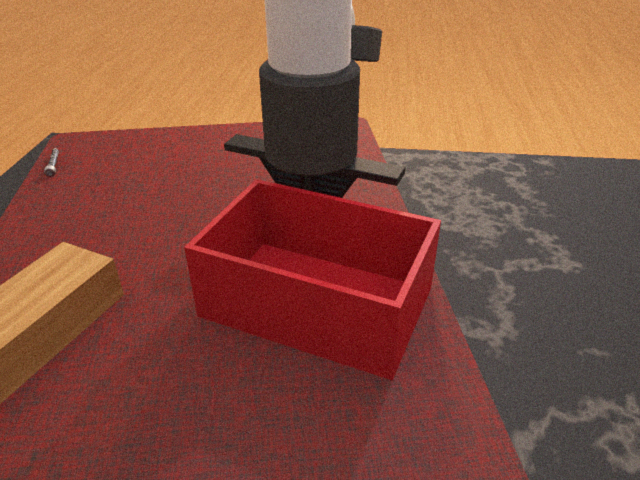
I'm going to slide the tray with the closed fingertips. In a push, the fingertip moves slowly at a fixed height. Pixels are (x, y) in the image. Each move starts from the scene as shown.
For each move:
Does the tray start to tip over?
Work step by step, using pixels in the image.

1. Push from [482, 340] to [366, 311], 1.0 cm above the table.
Center of mass: [317, 276]
The push is 1.0 cm up, and the edge of the base is 6.6 cm past the center of mass.
Tipping takes table friction over about 6.6, and most tables have less.
Answer: No

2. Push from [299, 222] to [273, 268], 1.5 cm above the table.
Center of mass: [317, 276]
The push is 1.5 cm up, and the edge of the base is 5.1 cm past the center of mass.
Tipping takes table friction over about 3.4, and most tables have less.
Answer: No
